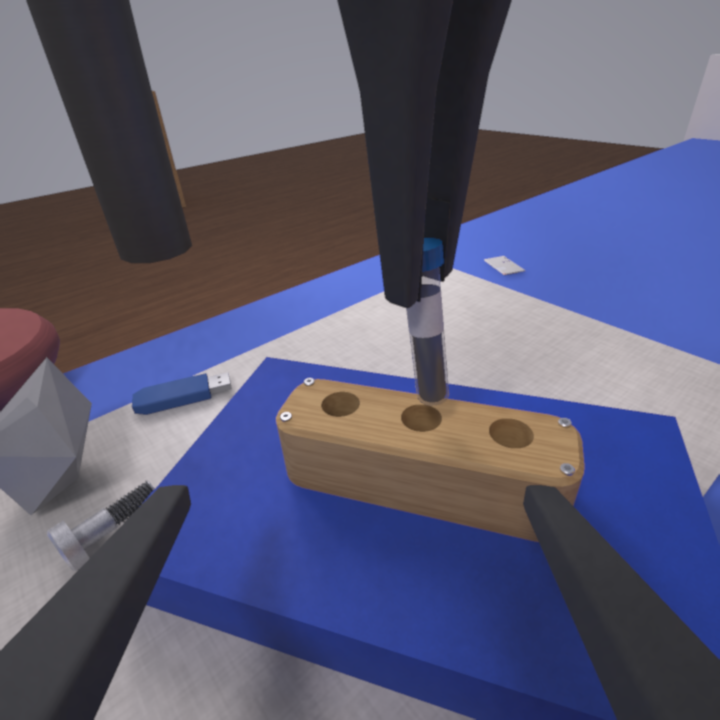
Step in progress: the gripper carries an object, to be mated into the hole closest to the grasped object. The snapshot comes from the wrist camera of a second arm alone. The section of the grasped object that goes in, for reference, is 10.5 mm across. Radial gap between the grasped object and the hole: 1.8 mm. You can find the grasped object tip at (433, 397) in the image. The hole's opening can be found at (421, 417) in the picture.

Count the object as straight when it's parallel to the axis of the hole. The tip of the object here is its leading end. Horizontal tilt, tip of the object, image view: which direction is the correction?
Left
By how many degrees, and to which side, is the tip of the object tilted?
7° to the right
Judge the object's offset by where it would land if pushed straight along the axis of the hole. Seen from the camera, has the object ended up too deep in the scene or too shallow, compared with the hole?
Too shallow
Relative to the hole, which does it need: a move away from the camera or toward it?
away
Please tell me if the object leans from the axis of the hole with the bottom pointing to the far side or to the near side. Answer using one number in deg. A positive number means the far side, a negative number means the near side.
-4
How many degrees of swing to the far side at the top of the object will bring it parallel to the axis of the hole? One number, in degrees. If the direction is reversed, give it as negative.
-4
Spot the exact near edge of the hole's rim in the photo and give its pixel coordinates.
(420, 431)
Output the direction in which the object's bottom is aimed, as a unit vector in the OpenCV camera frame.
[0.16, 0.86, 0.49]
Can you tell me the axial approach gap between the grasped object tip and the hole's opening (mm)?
11.0 mm
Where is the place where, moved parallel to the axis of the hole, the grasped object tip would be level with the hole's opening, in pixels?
(432, 422)
